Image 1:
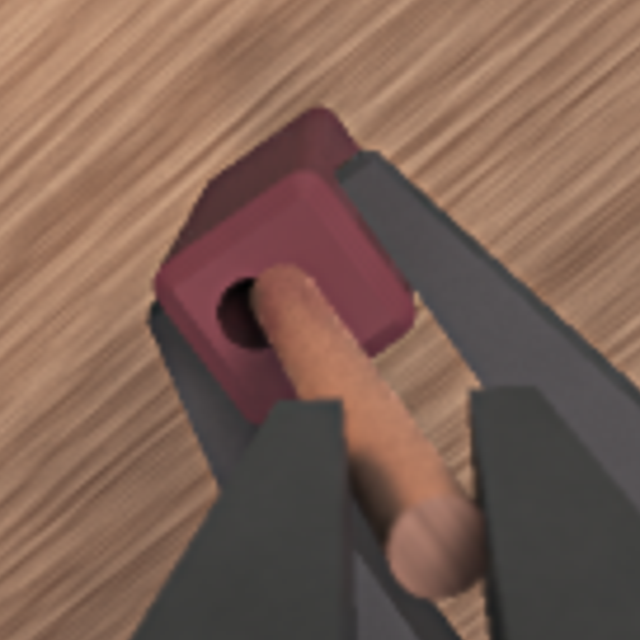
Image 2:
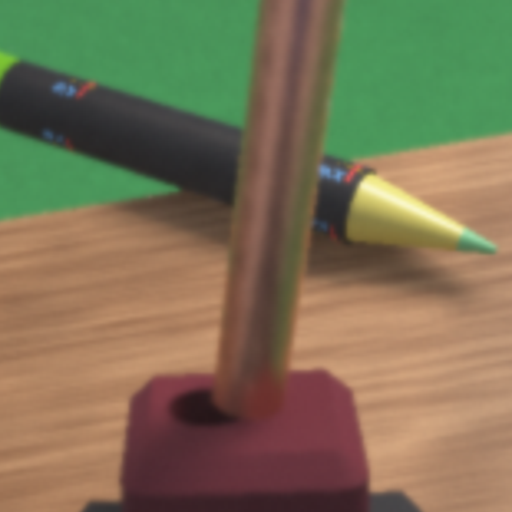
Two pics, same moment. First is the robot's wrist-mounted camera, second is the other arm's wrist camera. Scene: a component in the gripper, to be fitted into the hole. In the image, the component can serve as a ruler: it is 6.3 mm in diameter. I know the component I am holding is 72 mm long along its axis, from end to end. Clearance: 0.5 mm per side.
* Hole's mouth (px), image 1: [254, 313]
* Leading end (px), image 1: [283, 297]
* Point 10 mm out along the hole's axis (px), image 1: [248, 337]
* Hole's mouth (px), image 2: [209, 406]
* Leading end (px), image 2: [248, 398]
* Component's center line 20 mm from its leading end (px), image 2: [276, 186]
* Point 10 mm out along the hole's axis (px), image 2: [203, 300]
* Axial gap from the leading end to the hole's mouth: 1 mm
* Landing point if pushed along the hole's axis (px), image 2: [248, 406]
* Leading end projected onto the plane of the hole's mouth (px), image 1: [283, 295]

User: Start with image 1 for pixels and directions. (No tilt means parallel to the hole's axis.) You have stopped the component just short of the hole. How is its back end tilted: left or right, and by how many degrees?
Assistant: Right, 10°

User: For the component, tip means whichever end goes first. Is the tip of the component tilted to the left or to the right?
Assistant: The tip is tilted to the left.

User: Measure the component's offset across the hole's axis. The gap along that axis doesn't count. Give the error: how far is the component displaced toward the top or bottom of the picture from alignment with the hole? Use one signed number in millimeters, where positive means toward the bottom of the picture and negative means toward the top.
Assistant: -2 mm

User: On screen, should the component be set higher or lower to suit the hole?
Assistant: lower
